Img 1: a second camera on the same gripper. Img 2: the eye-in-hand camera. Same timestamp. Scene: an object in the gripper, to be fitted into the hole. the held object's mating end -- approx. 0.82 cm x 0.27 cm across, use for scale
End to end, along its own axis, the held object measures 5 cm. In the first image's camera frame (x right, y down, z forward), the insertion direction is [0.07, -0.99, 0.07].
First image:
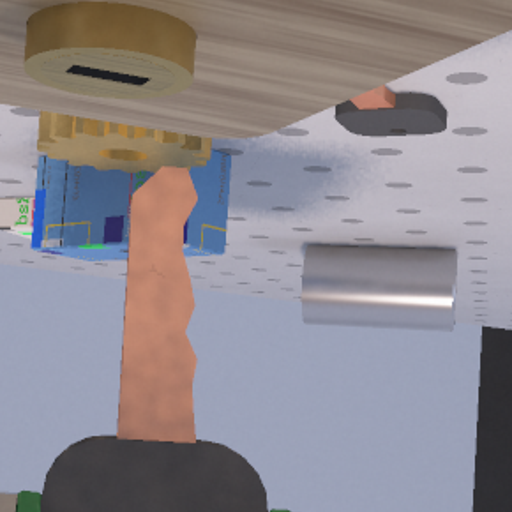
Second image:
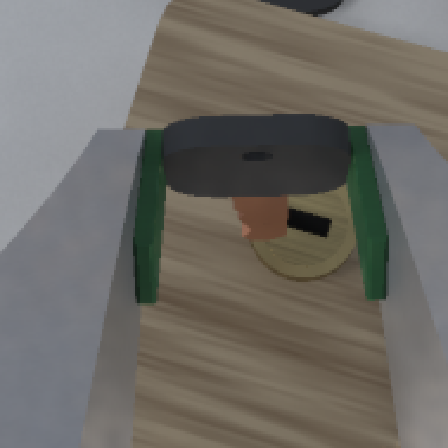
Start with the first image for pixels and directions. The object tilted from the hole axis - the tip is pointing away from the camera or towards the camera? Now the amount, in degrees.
Towards, 4°

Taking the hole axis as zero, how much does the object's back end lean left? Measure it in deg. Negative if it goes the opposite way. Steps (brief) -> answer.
Tip at [173, 169]
30 mm back along its center line: [155, 464]
If it were straight, that would be at [152, 466]
The difference has a component of 4.4 px right
At about 9.97 px/mm, that's 4.4 / 9.97 = 0.4 mm
Its back end leans asin(0.4 / 30) = 1° that way, so its tip points left
So: -1

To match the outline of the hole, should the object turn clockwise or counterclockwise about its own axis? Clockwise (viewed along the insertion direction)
Clockwise

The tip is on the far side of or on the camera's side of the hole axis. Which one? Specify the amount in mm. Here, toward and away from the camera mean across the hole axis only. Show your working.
Tip at [173, 169], hole at [108, 75]
Gap along the axis ≈ 10.0 mm
Pushed straight in, it lands at [180, 72]
Its miss has a component of 8.3 px towards the camera
Scale that way ≈ 2.84 px/mm
Offset = 8.3 / 2.84 = 2.9 mm
So: Camera's side, 2.9 mm

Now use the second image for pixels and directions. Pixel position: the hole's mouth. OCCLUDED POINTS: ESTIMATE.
[303, 221]

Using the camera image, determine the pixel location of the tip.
[259, 232]

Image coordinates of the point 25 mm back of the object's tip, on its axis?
[257, 187]

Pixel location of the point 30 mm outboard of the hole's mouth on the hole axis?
[313, 182]

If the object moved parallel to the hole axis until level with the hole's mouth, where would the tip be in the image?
[258, 242]
